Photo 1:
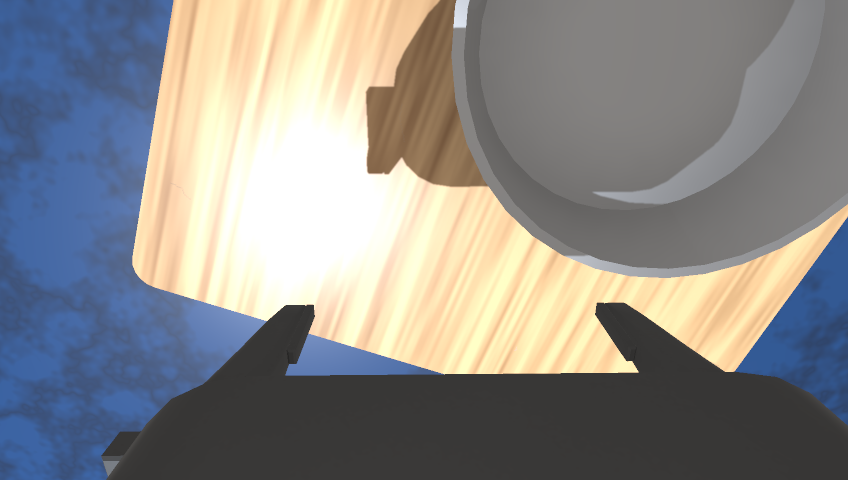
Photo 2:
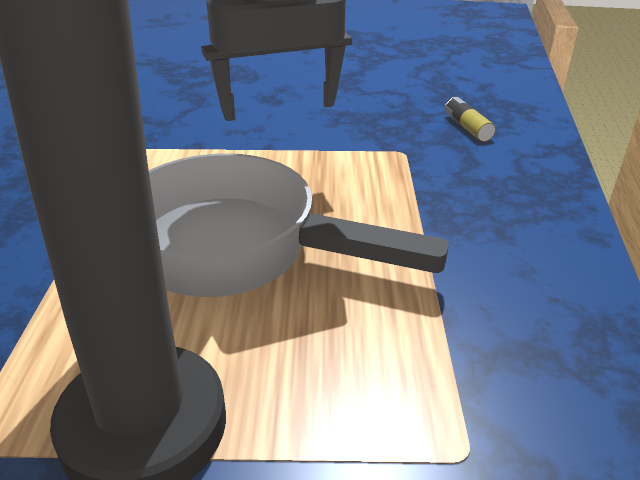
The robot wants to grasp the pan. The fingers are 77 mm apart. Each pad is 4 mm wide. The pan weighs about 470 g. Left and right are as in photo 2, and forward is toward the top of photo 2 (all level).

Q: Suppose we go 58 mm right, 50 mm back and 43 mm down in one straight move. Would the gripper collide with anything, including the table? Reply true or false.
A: true
